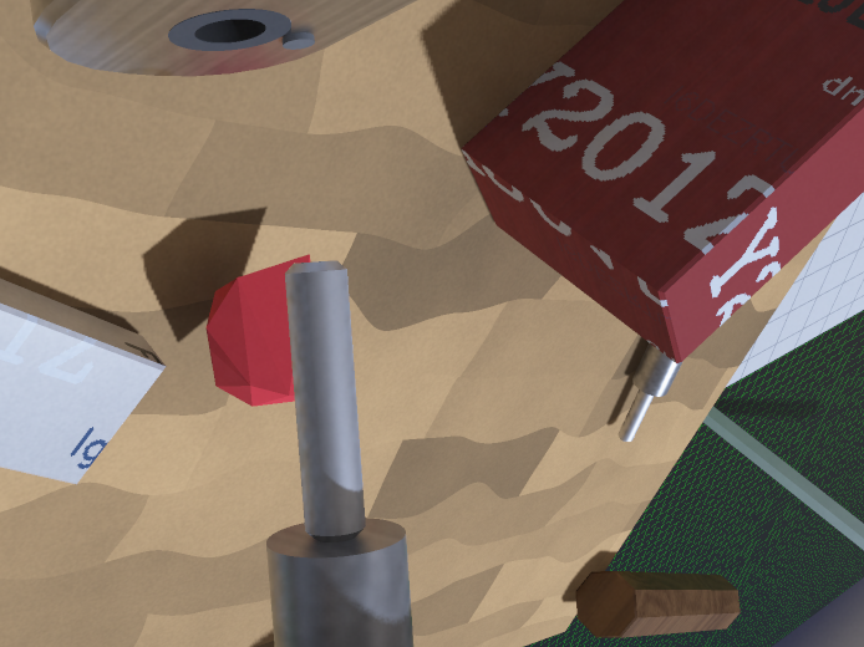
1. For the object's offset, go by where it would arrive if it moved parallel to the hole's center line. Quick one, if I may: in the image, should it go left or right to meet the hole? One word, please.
left

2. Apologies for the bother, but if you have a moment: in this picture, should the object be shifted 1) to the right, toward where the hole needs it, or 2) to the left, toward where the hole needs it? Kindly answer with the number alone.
2

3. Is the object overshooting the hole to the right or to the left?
right

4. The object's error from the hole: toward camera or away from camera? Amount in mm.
Away from camera, 5 mm.

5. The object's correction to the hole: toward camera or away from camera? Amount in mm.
Toward camera, 5 mm.

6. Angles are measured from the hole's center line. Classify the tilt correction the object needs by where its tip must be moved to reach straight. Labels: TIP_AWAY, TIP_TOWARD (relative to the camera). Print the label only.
TIP_AWAY

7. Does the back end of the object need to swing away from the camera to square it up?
No

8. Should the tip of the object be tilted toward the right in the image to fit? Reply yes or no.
no

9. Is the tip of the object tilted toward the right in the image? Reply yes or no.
yes
